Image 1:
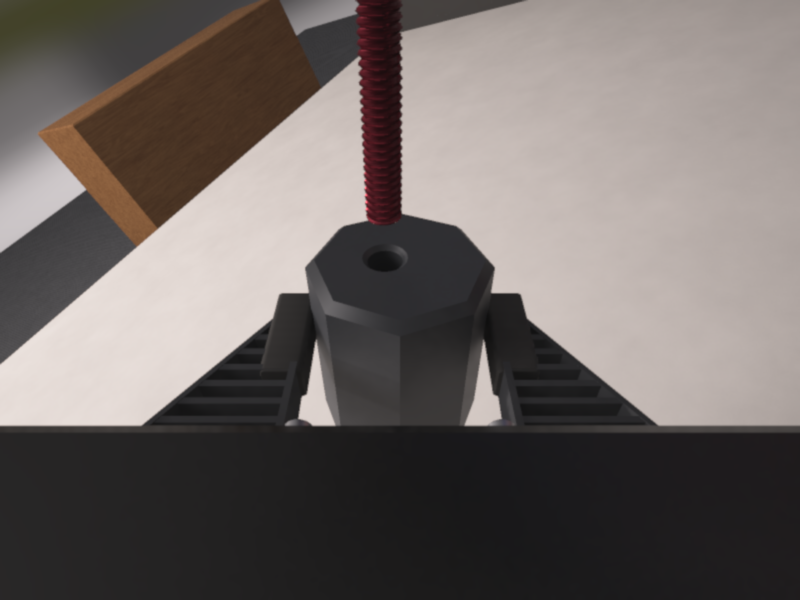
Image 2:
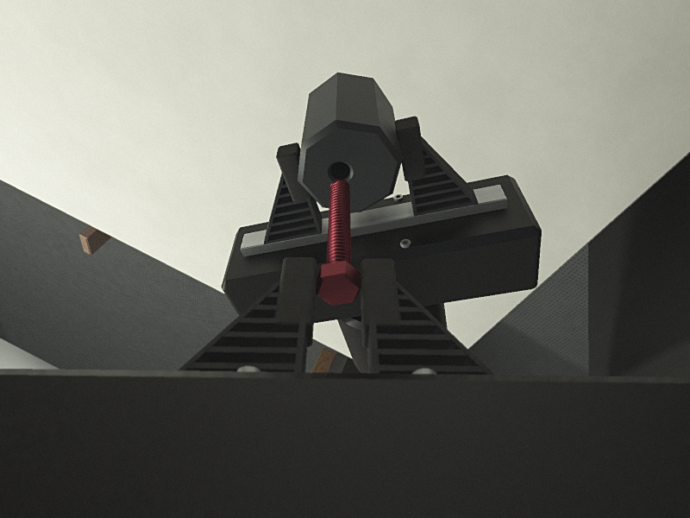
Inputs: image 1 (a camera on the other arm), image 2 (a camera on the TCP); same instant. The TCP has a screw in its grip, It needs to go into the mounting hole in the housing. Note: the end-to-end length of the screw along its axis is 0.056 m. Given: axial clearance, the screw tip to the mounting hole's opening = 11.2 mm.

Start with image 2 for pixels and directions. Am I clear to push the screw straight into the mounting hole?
Yes. It's lined up and straight, so slide it straight in.
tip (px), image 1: [384, 216]
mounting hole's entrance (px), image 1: [385, 257]
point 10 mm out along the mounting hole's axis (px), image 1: [384, 221]
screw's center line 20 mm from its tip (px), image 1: [381, 127]
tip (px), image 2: [340, 187]
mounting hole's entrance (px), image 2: [340, 172]
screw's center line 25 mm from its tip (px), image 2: [339, 227]
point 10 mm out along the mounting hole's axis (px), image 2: [340, 185]
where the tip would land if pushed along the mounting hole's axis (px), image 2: [340, 172]
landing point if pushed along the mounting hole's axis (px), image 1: [385, 257]
